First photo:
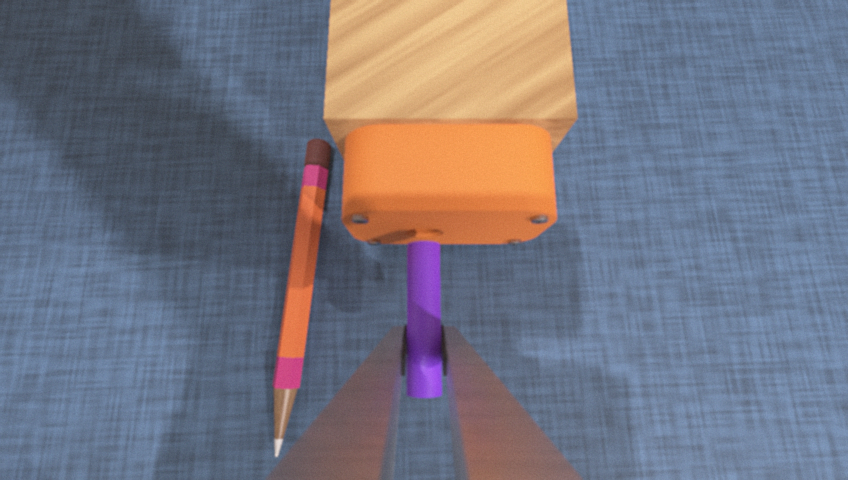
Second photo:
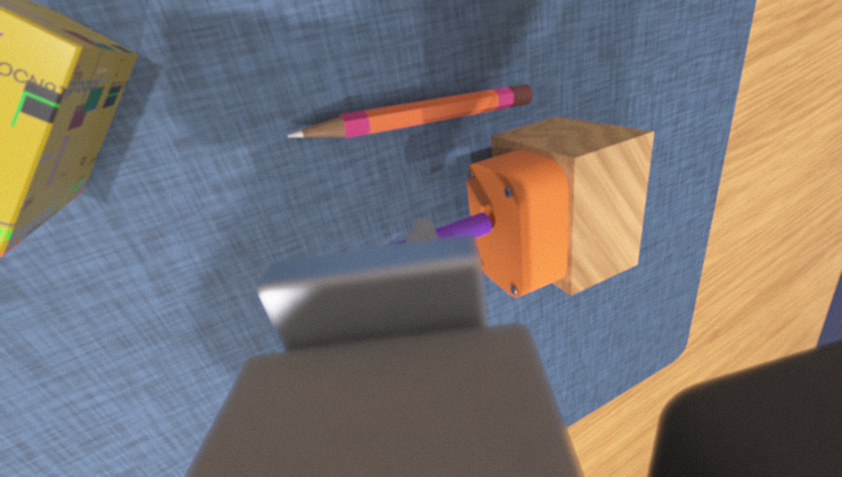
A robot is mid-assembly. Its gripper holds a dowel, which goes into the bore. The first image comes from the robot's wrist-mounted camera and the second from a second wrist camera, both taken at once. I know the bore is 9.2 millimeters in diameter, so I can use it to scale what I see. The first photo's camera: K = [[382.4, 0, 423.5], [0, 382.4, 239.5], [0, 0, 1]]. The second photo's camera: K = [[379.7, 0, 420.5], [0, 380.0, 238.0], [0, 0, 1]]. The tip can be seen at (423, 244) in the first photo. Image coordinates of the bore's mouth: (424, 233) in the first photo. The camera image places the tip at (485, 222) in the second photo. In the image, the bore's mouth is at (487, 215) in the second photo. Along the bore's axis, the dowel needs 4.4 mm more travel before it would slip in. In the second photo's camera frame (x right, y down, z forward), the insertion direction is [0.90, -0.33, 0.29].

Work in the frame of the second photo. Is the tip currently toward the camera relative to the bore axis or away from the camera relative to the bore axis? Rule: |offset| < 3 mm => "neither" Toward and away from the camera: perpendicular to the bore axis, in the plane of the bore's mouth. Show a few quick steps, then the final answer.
The second photo: tip at (485, 222), bore at (487, 215)
The first photo: tip at (423, 244), bore at (424, 233)
Let g be the gap along the axis, d the offset away from the second photo's camera, and s the offset downward in the second photo
s ≈ 2.4 mm
In the second photo it looks 1.9 mm out along the axis: 0.89 g + 0.46 d = 1.9
In the first photo it looks -0.2 mm across the axis (right is positive): 0.5 d + 0.87 s = -0.2
Solving: g = 4.5 mm, d = -4.6 mm
=> Toward
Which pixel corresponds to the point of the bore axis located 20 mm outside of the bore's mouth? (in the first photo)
(424, 303)
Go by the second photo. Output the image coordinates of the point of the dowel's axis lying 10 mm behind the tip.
(463, 230)
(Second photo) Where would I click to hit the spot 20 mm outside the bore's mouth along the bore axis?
(445, 230)
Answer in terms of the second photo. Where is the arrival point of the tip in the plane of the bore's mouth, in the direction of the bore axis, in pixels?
(494, 219)
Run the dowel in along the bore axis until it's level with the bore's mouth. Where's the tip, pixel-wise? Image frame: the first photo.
(423, 228)
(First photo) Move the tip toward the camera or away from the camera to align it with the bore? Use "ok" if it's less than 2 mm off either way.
Away
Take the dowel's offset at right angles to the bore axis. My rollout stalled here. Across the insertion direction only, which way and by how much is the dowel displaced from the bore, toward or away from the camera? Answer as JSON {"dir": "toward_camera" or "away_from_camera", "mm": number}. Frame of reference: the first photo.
{"dir": "toward_camera", "mm": 5.1}
